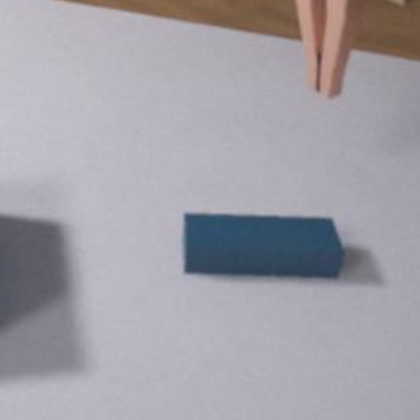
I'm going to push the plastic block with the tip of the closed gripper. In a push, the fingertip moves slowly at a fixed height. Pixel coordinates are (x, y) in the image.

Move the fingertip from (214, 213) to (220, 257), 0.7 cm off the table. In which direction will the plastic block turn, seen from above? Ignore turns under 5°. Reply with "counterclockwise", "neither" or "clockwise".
counterclockwise
